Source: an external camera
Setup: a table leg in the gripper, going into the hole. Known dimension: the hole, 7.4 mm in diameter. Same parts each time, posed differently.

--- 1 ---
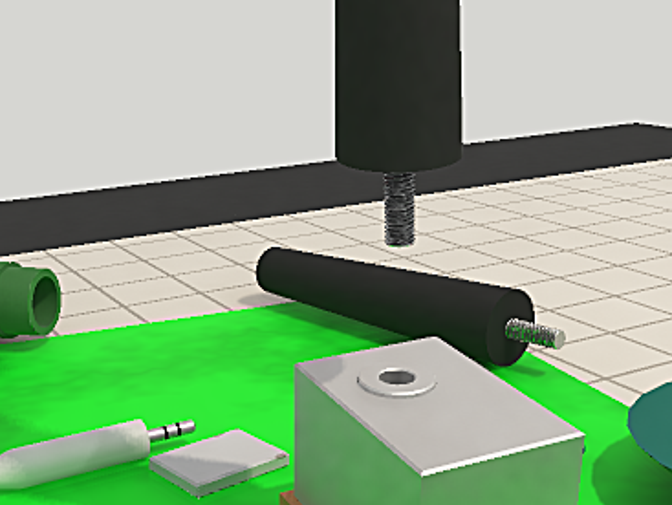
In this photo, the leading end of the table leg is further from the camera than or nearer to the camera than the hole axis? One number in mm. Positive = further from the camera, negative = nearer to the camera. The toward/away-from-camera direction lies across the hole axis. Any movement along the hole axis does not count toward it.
-1.5
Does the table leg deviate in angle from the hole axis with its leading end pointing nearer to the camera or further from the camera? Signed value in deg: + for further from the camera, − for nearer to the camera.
2
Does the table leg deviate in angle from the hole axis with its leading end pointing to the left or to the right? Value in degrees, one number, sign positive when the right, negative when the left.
2
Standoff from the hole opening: 29.0 mm

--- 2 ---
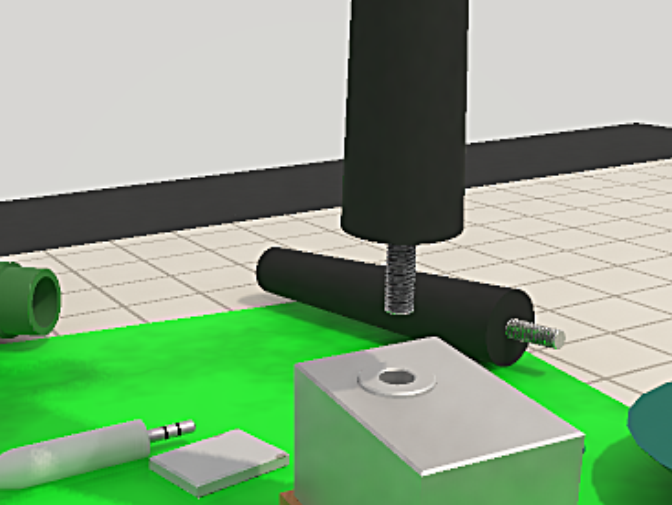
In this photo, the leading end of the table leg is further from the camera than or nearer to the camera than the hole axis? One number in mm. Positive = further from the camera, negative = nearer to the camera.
0.0
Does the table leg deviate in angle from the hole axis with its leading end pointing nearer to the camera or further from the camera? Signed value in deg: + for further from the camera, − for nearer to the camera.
0
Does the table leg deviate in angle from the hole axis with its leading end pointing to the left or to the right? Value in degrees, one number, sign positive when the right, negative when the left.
0
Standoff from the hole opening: 14.5 mm

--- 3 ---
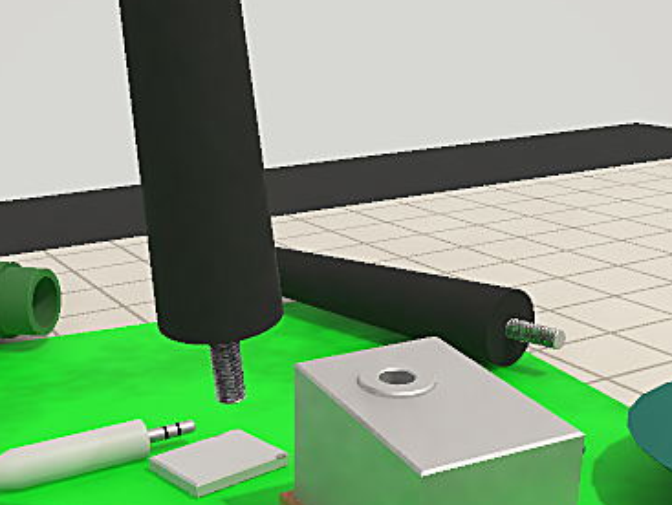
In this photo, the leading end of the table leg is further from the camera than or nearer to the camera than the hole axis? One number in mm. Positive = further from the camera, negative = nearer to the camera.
-11.3
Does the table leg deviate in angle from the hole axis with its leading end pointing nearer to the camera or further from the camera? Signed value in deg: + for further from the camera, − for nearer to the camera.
3
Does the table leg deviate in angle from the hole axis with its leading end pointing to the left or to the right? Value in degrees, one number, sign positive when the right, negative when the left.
5
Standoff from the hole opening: 0.4 mm

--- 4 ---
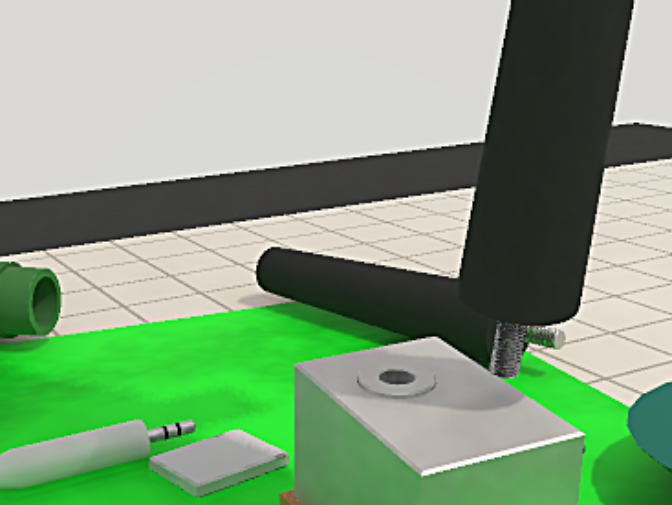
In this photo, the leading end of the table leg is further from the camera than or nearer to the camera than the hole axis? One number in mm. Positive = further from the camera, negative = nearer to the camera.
-0.1
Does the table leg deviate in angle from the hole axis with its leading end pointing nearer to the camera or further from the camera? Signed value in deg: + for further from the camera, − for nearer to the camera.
7
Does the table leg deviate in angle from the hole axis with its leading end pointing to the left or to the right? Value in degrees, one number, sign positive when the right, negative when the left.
-5
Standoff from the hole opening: 2.4 mm

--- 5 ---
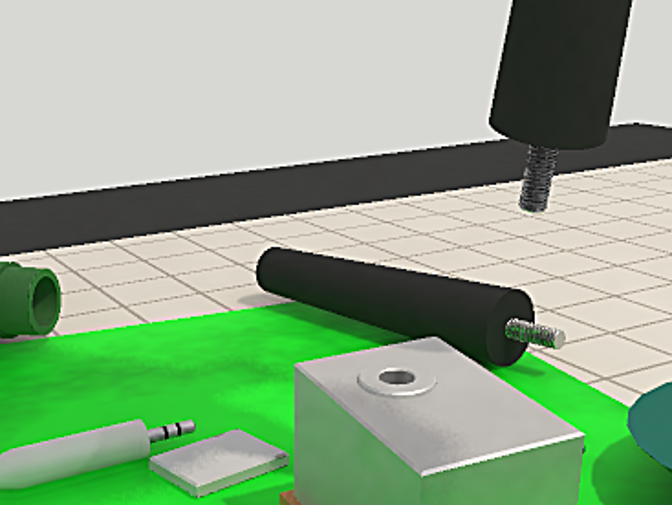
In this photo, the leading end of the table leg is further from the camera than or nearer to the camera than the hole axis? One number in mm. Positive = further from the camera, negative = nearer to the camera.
22.1
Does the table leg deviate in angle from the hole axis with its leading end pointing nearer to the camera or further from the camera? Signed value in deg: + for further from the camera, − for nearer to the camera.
7
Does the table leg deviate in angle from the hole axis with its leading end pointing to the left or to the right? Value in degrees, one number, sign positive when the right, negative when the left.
-6
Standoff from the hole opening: 30.4 mm

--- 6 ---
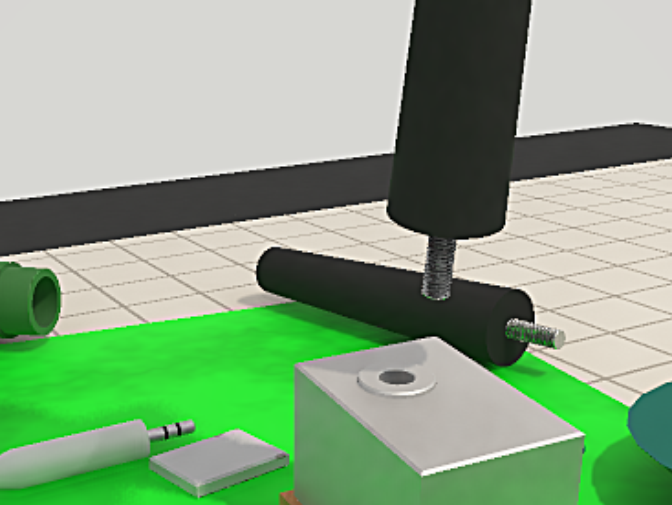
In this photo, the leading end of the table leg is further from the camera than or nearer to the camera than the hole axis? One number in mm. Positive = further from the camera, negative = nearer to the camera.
9.9
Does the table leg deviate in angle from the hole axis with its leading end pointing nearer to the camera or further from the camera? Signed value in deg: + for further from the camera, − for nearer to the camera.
5
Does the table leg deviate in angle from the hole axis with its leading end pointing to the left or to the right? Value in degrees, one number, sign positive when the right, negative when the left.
-4
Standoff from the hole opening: 14.5 mm

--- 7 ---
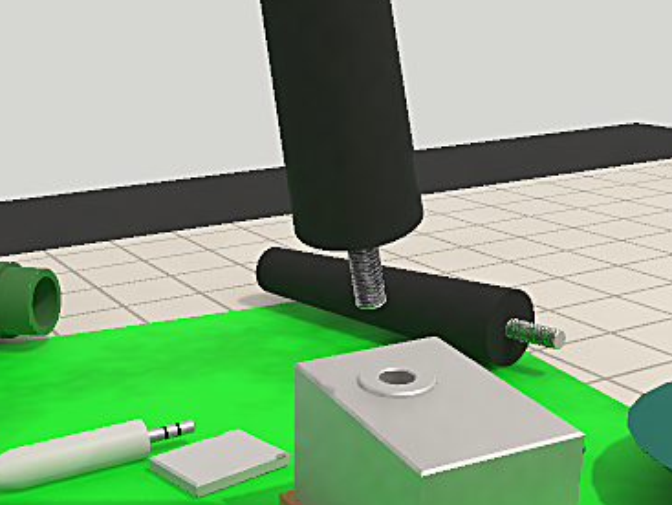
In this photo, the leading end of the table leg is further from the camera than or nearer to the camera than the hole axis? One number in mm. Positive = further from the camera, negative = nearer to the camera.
-9.2
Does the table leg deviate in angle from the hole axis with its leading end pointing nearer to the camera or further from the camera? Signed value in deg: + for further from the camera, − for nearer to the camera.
10
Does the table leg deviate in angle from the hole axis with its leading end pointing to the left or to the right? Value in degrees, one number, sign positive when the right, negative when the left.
9
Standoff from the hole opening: 19.5 mm

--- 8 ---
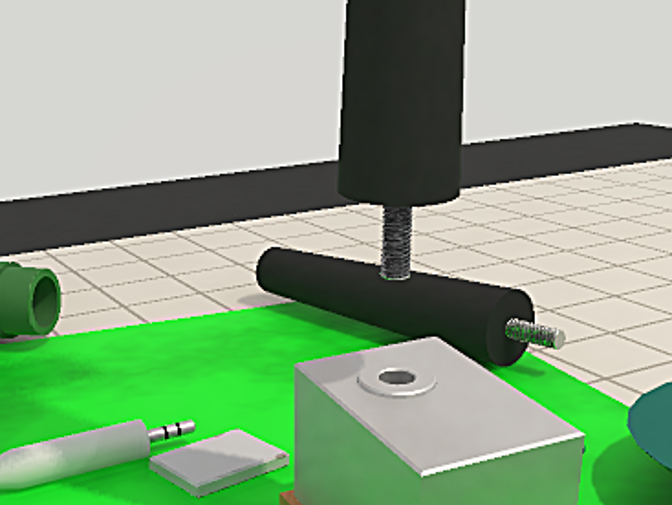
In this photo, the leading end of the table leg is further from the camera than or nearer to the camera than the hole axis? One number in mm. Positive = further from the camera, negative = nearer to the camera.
1.4
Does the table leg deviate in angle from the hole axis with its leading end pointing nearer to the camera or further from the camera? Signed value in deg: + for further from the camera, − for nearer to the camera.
0
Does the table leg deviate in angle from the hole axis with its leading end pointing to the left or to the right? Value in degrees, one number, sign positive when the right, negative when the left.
0
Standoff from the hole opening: 21.2 mm
